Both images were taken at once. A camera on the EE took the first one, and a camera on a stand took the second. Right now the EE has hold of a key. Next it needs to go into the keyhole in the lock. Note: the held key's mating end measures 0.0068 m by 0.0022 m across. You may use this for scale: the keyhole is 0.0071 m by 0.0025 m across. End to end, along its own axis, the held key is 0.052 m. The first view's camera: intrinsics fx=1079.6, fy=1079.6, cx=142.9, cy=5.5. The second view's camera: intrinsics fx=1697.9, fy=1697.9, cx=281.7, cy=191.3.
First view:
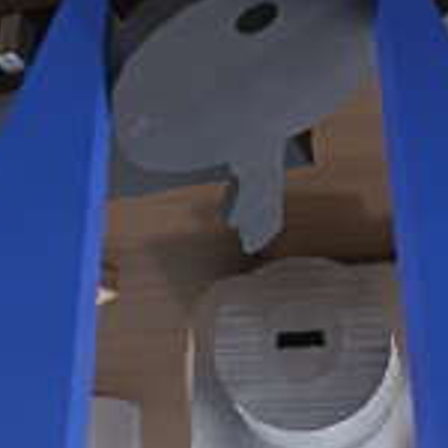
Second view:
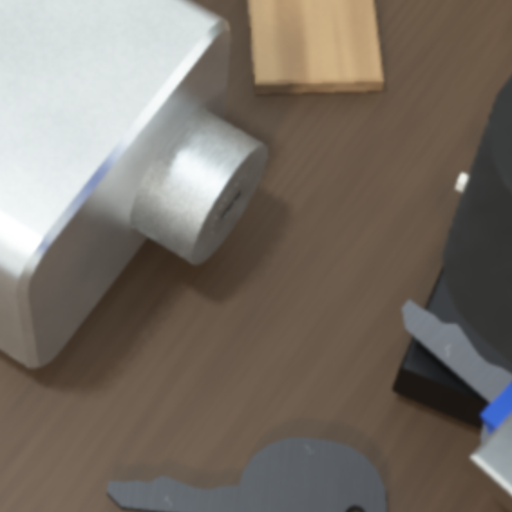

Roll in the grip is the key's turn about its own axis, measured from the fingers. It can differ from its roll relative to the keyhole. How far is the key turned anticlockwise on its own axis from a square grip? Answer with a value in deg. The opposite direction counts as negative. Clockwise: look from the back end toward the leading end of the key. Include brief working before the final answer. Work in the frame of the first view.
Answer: Across its leading end, its midline runs from [242, 246] to [258, 239]
Square in the fingers, that would run from [242, 243] to [259, 243]
So it's rolled about 24° anticlockwise
Answer: 24
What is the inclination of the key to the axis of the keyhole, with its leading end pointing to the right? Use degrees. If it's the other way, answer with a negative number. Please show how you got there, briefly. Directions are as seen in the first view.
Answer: Leading end at [250, 243]
30 mm back along its center line: [249, 107]
If it were straight, that would be at [191, 110]
The difference has a component of 54.4 px to the right
At about 10.22 px/mm, that's 54.4 / 10.22 = 5.3 mm
Its back end leans asin(5.3 / 30) = 10° that way, so its leading end points to the left
Answer: -10
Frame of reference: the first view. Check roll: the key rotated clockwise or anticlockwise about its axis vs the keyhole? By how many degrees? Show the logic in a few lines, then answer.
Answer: Across its leading end, its midline runs from [242, 246] to [258, 239]
Matched to the keyhole, that would run from [242, 243] to [259, 243]
So it's rolled about 24° anticlockwise
Answer: 24 degrees anticlockwise
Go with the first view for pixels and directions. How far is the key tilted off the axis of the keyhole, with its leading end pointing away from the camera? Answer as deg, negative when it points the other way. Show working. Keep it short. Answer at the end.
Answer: Leading end at [250, 243]
30 mm back along its center line: [249, 107]
If it were straight, that would be at [191, 110]
The difference has a component of 17.3 px nearer to the camera
At about 8.47 px/mm, that's 17.3 / 8.47 = 2.0 mm
Its back end leans asin(2.0 / 30) = 4° that way, so its leading end points further from the camera
Answer: 4
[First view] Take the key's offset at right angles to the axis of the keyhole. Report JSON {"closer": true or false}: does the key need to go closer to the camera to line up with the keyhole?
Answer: {"closer": false}
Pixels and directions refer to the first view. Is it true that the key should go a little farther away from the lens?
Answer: Yes
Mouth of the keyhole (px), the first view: [300, 339]
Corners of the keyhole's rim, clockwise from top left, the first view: [276, 332], [324, 329], [325, 346], [276, 349]
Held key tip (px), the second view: [406, 304]
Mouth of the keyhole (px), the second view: [230, 205]
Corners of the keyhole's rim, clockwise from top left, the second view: [240, 188], [240, 194], [219, 221], [220, 216]
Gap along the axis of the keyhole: 38.7 mm
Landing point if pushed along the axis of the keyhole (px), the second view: [230, 198]
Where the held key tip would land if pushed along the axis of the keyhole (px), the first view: [302, 358]
